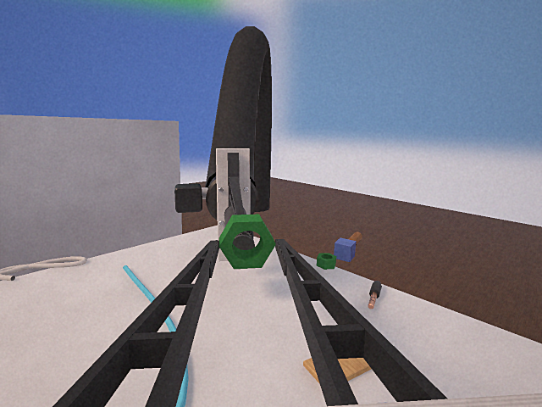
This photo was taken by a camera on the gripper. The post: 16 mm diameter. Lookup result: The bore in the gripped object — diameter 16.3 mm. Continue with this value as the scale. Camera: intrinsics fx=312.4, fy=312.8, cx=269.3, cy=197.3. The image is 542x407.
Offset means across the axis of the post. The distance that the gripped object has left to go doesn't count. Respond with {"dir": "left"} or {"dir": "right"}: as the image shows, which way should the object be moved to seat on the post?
{"dir": "left"}
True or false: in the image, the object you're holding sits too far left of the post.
False
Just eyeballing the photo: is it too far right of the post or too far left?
It's too far right.
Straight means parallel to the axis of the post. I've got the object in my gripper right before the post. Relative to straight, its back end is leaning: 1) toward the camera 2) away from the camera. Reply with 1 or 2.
2
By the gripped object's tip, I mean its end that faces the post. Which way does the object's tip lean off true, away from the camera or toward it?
Toward
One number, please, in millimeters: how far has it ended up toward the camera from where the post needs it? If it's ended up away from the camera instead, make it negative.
+9 mm
